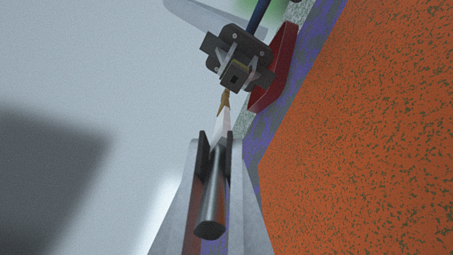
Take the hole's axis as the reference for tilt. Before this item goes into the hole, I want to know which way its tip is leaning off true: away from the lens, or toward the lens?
Toward the lens
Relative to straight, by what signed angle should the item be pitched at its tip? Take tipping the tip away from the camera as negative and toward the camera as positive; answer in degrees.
-2°
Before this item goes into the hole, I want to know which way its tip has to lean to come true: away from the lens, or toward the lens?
Away from the lens
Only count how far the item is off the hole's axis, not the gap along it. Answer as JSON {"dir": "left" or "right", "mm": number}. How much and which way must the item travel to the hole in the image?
{"dir": "right", "mm": 3}
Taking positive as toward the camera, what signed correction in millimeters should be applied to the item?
+1 mm
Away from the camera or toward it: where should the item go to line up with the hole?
Toward it
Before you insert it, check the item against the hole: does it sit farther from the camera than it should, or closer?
Farther
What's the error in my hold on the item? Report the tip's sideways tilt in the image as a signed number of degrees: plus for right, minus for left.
-4°
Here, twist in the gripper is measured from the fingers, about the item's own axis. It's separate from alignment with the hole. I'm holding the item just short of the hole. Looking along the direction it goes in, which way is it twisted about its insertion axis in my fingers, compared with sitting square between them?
Clockwise
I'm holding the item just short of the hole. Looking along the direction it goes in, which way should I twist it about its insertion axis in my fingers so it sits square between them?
Counterclockwise
